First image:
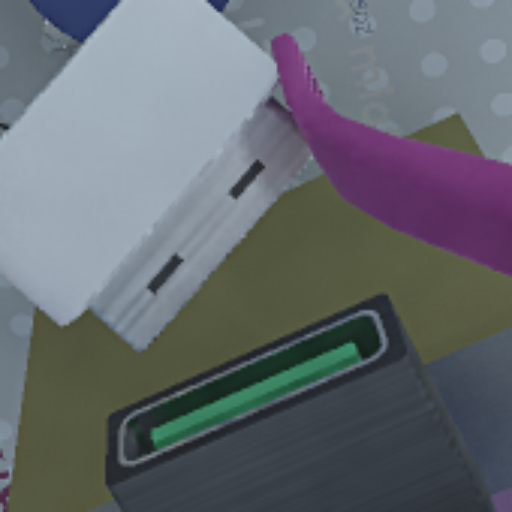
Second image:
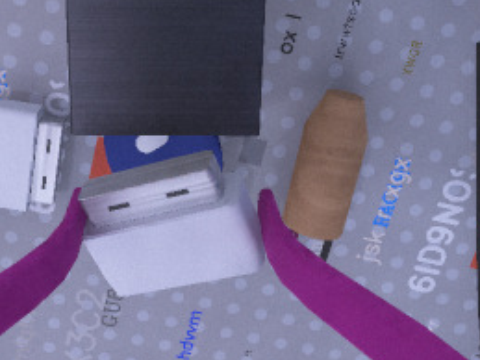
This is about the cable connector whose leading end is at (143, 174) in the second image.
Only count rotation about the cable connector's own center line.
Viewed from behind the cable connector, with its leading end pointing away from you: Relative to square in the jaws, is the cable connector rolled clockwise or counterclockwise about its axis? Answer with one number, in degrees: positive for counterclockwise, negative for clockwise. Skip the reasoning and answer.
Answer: 9

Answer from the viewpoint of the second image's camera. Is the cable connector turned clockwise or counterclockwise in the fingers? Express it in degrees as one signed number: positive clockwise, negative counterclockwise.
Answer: 9

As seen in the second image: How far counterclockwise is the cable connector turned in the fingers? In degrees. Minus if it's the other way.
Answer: -9

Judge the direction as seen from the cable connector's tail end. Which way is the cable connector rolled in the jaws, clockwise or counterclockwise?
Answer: Counterclockwise
